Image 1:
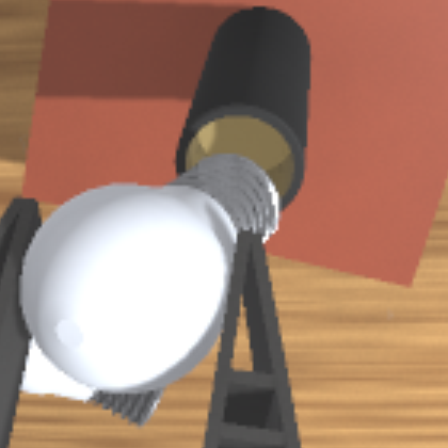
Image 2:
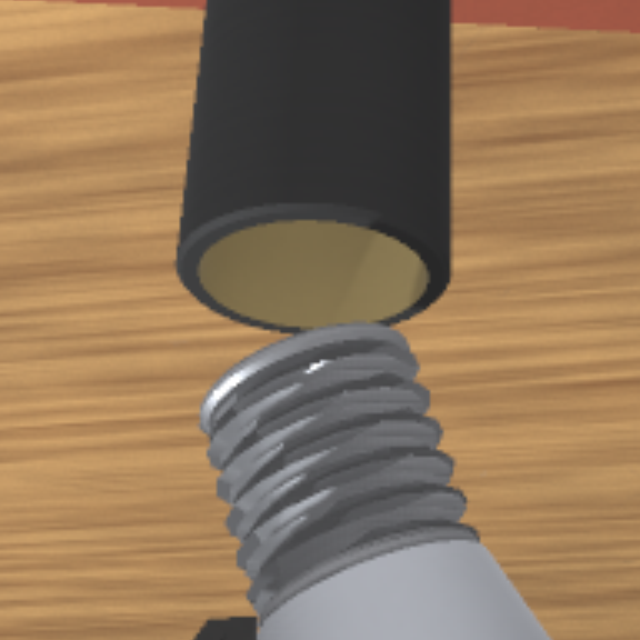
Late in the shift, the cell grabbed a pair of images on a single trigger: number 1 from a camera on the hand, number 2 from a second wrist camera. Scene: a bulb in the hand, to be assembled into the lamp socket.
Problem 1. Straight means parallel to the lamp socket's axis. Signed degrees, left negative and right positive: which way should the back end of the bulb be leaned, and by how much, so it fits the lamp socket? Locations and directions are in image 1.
+20°

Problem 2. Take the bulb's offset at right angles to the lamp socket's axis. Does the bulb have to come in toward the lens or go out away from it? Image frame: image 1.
in

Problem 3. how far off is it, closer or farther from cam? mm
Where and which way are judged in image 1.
farther, 1.6 mm
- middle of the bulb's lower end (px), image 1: (234, 201)
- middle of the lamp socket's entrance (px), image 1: (239, 166)
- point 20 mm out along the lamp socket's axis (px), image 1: (226, 234)
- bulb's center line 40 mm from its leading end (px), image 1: (71, 332)
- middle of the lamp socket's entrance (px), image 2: (313, 277)
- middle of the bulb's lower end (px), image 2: (303, 376)
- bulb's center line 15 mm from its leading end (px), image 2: (380, 615)
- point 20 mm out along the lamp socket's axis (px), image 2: (294, 593)
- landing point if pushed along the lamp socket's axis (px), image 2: (310, 265)
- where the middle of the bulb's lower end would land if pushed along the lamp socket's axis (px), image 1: (238, 177)
